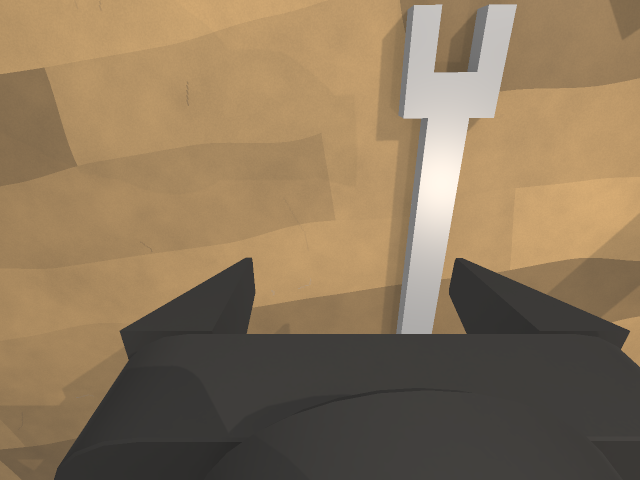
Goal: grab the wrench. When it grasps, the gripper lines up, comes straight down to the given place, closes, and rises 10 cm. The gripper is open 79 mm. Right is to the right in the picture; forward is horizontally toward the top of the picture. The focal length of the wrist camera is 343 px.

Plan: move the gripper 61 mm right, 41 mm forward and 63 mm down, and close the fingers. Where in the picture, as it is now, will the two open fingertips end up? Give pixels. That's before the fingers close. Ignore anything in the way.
[386, 140] and [539, 141]

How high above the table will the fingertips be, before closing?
14 mm

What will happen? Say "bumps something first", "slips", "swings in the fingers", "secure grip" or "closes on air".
closes on air

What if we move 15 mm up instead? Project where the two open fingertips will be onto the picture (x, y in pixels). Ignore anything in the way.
[246, 297] and [466, 298]

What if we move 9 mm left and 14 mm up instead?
[223, 295] and [441, 295]

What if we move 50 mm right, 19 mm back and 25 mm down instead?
[367, 280] and [528, 280]

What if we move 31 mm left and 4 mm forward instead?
[175, 267] and [376, 268]
